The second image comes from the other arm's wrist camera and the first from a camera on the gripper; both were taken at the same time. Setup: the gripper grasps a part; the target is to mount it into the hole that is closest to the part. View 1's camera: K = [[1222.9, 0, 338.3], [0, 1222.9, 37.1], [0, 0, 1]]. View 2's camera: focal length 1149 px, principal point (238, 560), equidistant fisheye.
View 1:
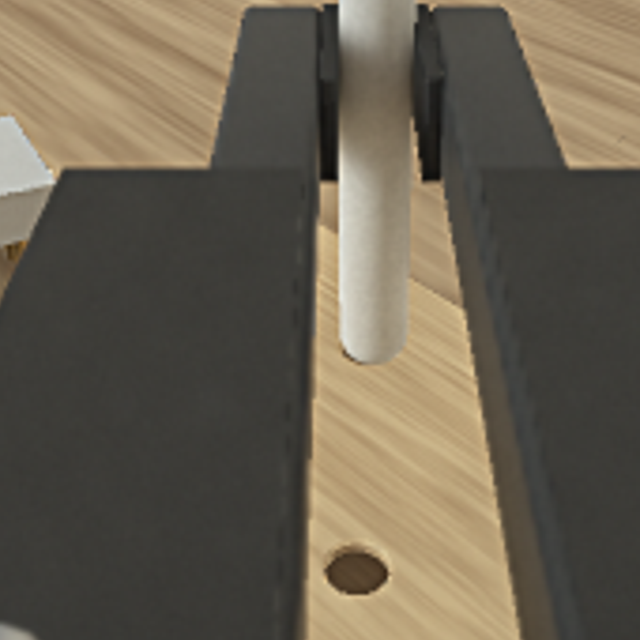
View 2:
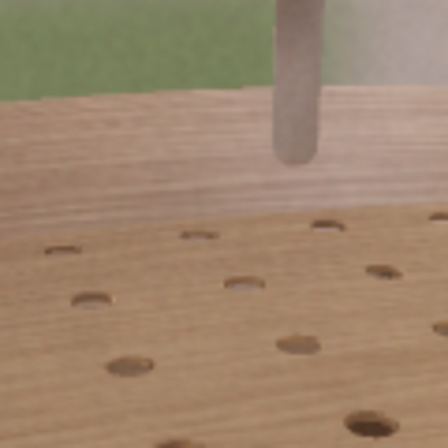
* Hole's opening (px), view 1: (357, 566)
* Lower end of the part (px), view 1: (373, 357)
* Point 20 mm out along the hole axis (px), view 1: (357, 448)
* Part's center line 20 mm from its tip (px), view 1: (375, 214)
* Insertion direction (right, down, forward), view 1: [0.00, 0.92, 0.39]
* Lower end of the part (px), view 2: (294, 165)
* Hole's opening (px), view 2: (299, 344)
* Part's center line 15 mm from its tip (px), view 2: (297, 84)
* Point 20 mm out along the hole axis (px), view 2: (304, 247)
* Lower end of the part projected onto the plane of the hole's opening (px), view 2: (286, 346)
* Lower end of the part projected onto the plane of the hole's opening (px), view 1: (370, 579)
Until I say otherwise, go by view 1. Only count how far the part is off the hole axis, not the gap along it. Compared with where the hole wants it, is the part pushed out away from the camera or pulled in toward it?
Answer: Pulled in
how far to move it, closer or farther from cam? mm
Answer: farther, 2 mm
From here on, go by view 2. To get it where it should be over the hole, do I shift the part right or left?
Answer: right
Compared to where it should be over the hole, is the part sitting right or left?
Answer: left
